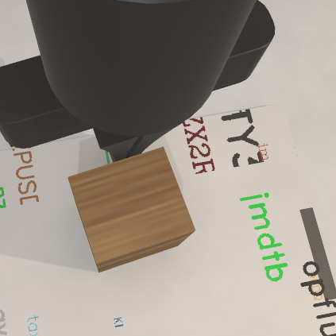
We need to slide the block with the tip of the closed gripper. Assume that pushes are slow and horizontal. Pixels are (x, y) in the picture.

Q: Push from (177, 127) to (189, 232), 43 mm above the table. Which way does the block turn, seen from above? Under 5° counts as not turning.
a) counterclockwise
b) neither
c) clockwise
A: c
